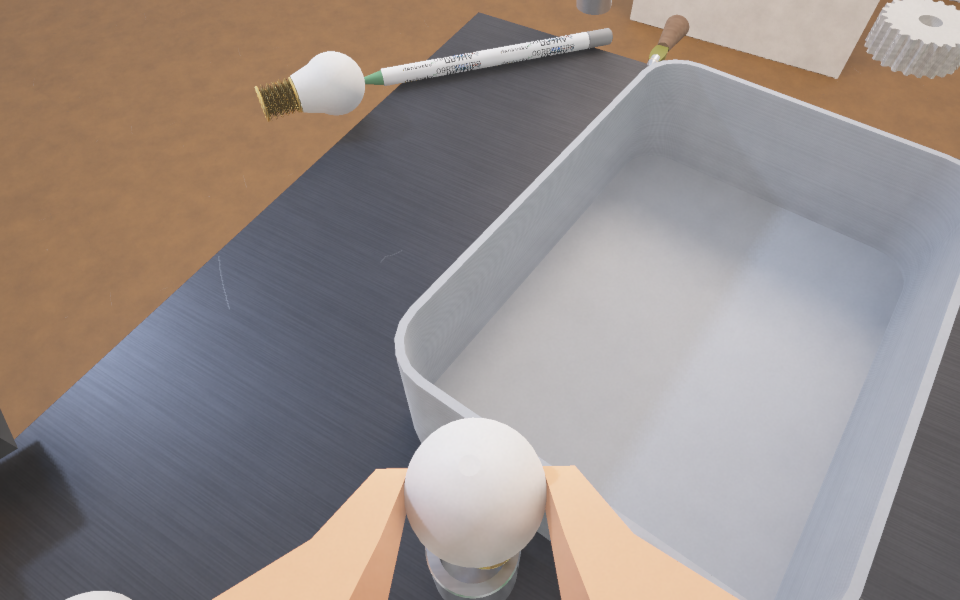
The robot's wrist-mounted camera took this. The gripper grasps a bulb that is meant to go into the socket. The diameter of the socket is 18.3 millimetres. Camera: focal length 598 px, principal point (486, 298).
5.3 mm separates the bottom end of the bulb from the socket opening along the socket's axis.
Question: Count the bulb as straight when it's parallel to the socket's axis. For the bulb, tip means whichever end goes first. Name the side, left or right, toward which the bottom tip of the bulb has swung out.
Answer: right
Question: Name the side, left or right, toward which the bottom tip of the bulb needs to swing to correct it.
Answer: left
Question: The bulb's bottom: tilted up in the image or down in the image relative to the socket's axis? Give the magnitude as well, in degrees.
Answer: 0°
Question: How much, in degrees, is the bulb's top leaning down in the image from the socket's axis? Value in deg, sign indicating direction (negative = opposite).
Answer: 0
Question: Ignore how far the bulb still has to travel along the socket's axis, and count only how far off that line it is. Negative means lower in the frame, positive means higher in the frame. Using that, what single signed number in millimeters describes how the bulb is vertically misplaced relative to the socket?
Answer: +1.1 mm
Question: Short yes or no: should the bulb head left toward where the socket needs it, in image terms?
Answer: Yes
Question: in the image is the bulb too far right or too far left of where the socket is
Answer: too far right
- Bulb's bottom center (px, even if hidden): (486, 535)
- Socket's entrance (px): (473, 545)
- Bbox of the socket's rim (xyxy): [437, 509, 508, 583]
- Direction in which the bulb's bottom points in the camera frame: [0.06, 0.58, 0.81]
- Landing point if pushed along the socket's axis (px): (486, 540)
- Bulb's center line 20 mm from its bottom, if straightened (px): (485, 511)
